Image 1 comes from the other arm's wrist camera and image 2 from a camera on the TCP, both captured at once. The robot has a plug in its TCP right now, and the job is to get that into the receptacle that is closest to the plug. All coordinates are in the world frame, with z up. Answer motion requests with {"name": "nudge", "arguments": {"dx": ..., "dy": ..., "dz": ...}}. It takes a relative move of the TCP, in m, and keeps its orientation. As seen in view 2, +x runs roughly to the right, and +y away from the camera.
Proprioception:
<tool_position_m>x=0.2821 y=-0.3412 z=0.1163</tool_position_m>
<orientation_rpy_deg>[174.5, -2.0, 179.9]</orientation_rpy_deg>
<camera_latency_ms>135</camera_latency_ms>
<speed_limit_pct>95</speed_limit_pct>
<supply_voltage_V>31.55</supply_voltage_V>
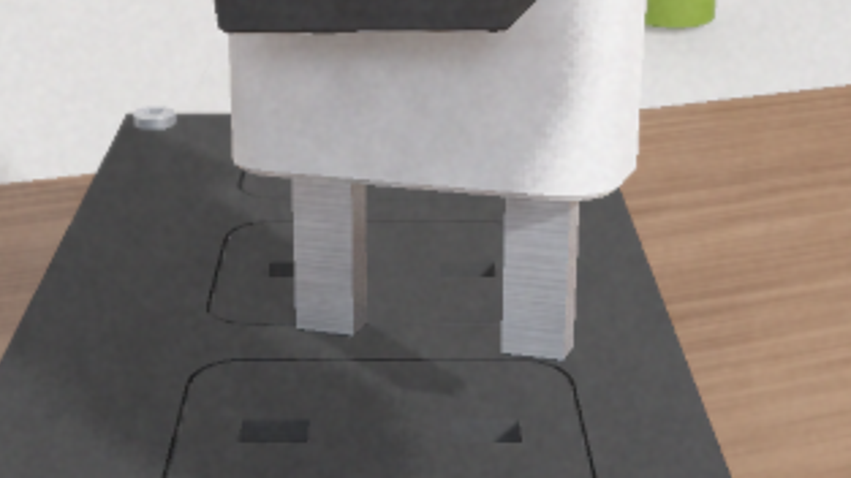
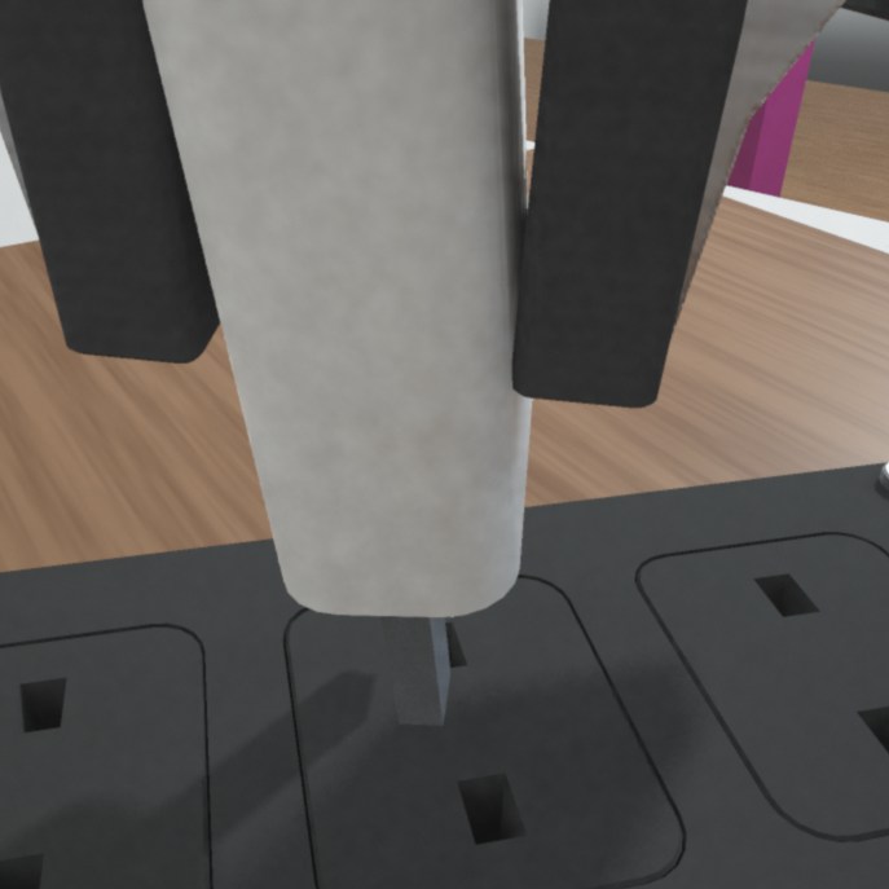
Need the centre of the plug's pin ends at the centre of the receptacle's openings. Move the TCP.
{"name": "nudge", "arguments": {"dx": 0.0030, "dy": -0.0046, "dz": -0.0096}}
